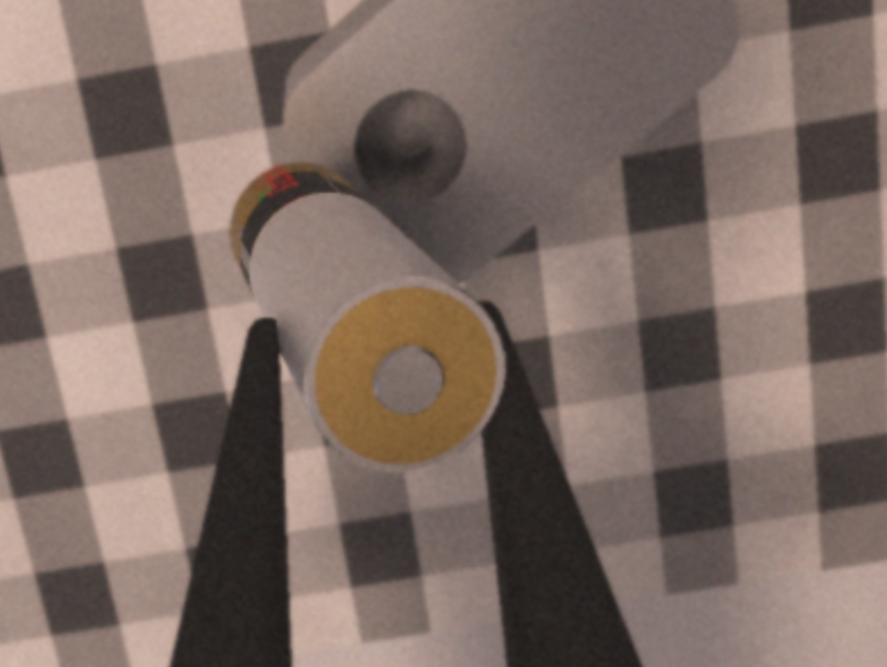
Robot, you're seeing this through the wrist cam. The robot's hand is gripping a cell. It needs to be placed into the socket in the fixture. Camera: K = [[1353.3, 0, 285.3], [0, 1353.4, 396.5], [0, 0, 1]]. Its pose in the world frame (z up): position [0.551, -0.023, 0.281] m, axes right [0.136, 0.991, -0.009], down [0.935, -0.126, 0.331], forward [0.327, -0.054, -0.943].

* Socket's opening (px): [410, 147]
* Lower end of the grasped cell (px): [297, 230]
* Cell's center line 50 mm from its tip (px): [372, 331]
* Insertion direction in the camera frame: [0.01, -0.33, 0.94]
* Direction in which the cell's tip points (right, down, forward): [-0.14, -0.32, 0.94]
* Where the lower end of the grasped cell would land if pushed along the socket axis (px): [297, 160]
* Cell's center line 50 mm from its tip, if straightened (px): [296, 339]
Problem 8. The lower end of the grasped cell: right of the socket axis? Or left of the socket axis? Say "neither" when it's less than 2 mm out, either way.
Left
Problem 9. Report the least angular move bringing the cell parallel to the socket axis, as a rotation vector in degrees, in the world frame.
[9, 0, 0]
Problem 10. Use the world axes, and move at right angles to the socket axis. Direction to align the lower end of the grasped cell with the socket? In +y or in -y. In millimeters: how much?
+y, 20 mm
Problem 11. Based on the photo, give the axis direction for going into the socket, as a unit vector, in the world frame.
[0.00, 0.00, -1.00]
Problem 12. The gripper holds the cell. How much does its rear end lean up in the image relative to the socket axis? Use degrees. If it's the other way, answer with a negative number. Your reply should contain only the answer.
+0.7
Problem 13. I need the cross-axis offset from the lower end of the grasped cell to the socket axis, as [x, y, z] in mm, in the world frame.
[0.3, 19.5, 0.0]
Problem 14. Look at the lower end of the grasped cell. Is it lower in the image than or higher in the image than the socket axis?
Lower
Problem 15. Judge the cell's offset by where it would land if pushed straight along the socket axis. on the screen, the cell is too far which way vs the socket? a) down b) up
a
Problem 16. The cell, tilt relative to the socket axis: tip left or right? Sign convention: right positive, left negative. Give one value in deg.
-8.6
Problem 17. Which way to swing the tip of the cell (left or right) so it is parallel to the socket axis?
Right
